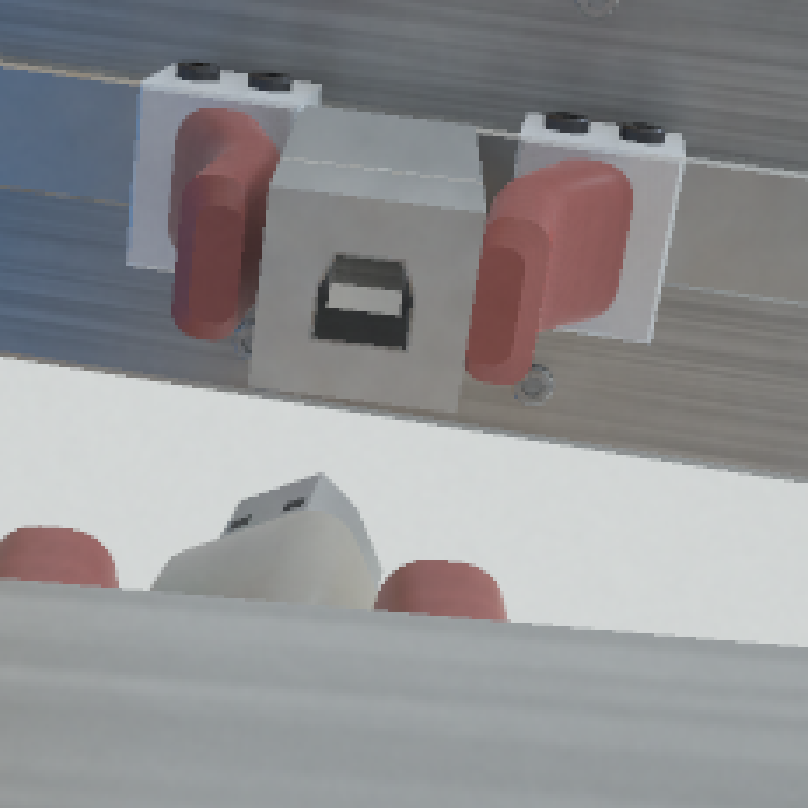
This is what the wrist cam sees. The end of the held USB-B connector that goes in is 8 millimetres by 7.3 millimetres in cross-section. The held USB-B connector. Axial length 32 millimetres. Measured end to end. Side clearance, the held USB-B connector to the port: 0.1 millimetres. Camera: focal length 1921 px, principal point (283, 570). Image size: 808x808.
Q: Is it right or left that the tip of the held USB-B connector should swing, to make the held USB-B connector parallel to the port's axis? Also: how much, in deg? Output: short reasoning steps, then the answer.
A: Tip at (303, 537)
10 mm back along its center line: (279, 593)
If it were straight, that would be at (292, 600)
The difference has a component of 13.6 px left
At about 17.23 px/mm, that's 13.6 / 17.23 = 0.8 mm
Its rear end leans asin(0.8 / 10) = 5° that way, so its tip points right
So: 5° left
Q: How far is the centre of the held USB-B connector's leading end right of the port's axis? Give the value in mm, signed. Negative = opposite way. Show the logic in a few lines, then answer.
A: Tip at (303, 537), port at (364, 301)
Gap along the axis ≈ 52.0 mm
Pushed straight in, it lands at (339, 322)
Its miss has a component of 24.7 px left
Scale that way ≈ 11.43 px/mm
Offset = 24.7 / 11.43 = 2.2 mm
So: -2.2
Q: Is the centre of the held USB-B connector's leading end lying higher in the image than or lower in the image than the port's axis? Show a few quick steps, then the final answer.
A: Tip at (303, 537), port at (364, 301)
Gap along the axis ≈ 52.0 mm
Pushed straight in, it lands at (339, 322)
Its miss has a component of 21.4 px down in the image
Scale that way ≈ 11.16 px/mm
Offset = 21.4 / 11.16 = 1.9 mm
So: Lower
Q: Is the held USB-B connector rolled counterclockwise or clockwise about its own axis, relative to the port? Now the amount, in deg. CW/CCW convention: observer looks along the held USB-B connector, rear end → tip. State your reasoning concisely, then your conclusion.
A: Across its tip, its midline runs from (245, 557) to (362, 517)
Matched to the port, that would run from (240, 527) to (366, 547)
So it's rolled about 29° counterclockwise
So: 29° counterclockwise
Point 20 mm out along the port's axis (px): (356, 366)
